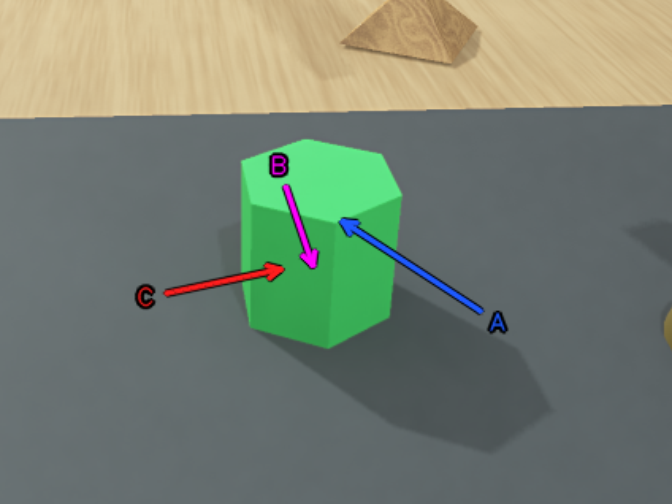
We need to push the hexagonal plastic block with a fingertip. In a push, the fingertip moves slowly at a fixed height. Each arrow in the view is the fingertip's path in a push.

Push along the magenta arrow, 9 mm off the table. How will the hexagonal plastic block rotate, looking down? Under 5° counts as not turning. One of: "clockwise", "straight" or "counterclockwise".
straight
